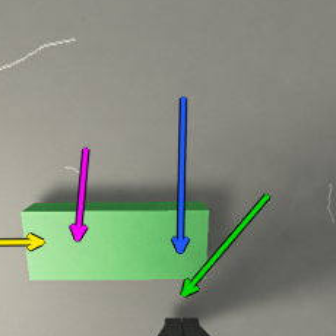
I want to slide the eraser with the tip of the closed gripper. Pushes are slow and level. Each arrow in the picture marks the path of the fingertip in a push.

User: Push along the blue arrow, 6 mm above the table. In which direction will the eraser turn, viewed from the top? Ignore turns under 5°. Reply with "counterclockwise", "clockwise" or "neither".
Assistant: clockwise
